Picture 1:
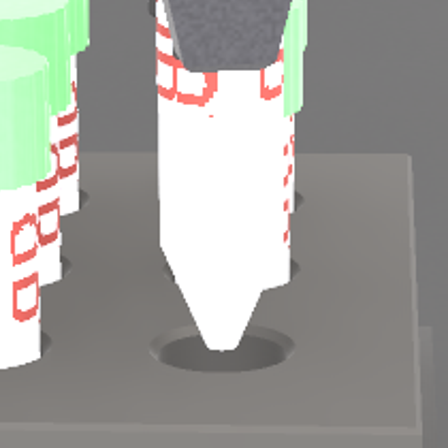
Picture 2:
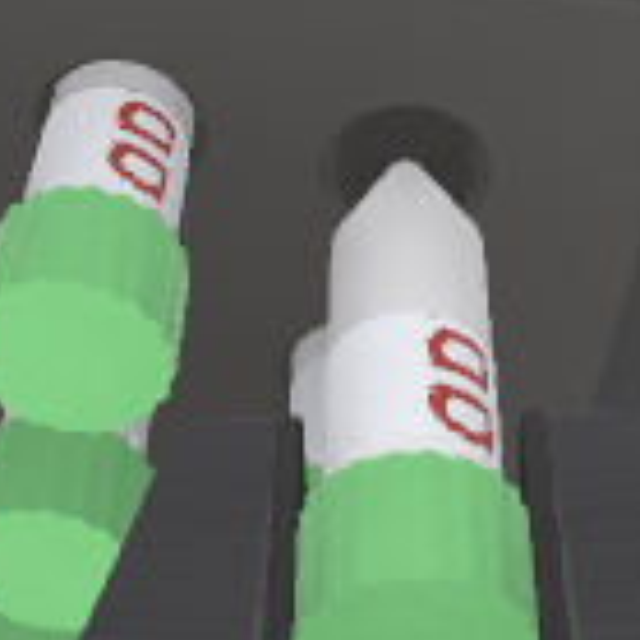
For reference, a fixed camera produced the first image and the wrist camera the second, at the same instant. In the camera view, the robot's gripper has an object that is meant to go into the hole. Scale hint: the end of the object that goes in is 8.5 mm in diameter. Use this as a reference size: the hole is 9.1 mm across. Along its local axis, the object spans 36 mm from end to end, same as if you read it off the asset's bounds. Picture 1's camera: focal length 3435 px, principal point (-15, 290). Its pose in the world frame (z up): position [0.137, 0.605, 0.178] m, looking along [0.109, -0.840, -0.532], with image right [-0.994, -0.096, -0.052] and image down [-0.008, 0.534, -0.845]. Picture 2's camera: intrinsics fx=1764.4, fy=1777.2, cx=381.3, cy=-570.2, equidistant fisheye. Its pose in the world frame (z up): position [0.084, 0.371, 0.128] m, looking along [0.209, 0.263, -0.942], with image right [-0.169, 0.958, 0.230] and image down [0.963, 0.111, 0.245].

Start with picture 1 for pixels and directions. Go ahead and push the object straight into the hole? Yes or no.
Yes. It's lined up and straight, so push it straight in.
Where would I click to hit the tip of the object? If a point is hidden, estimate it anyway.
(222, 345)
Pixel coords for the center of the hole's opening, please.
(222, 347)
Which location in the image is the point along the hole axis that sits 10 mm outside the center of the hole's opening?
(221, 211)
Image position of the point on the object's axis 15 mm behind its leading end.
(220, 139)
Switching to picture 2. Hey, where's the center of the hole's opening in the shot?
(405, 173)
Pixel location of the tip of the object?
(405, 175)
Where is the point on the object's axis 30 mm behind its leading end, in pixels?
(414, 547)
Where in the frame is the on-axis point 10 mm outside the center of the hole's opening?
(407, 278)
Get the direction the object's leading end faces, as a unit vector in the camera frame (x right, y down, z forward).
[0.00, -0.21, 0.98]
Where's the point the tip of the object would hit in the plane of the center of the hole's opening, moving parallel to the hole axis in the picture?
(405, 173)
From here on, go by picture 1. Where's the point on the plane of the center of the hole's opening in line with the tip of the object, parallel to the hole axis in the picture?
(222, 347)
